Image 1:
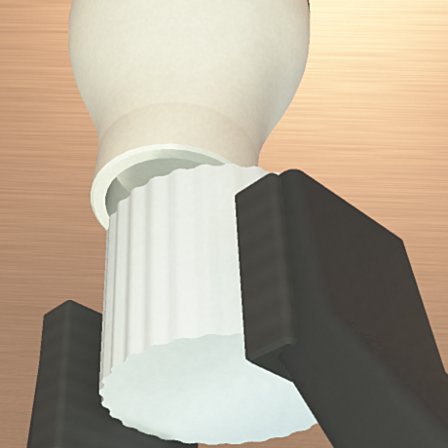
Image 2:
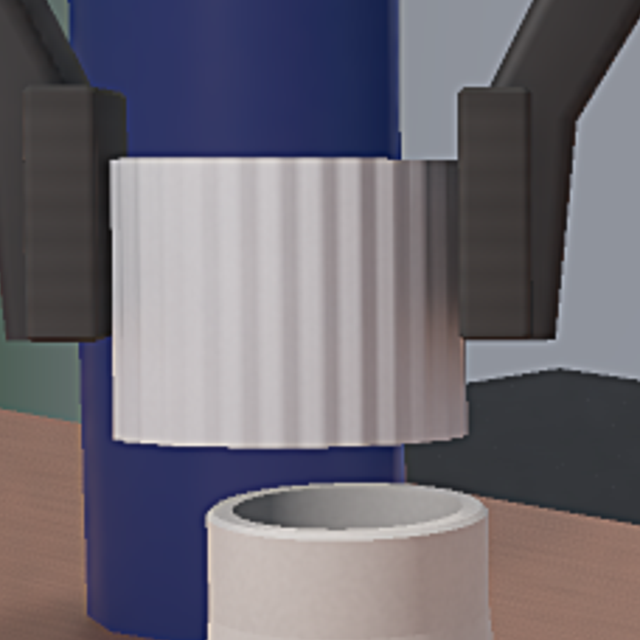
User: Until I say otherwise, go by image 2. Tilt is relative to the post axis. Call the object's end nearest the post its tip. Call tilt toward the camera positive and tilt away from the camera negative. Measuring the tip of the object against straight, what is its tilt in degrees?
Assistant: +6°
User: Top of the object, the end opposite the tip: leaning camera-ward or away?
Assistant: Away
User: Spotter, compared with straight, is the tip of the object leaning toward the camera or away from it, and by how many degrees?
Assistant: Toward the camera, 6°
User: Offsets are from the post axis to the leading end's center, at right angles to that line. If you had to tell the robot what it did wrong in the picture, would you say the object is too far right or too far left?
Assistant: I'd say it's too far left.
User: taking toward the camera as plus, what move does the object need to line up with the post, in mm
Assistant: +4.7 mm
